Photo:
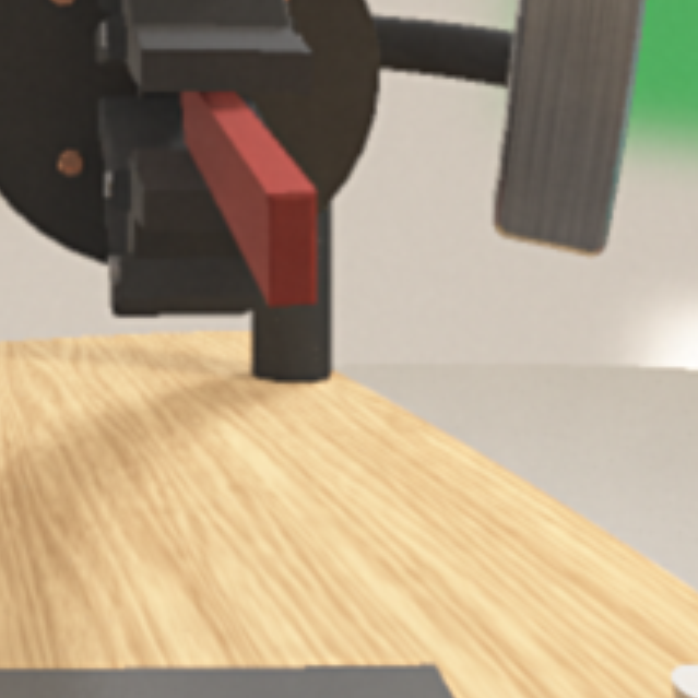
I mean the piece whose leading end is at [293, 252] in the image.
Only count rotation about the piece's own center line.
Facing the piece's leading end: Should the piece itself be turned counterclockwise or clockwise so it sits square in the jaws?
clockwise

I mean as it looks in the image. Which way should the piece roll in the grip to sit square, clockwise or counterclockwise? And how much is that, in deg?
clockwise, 4°
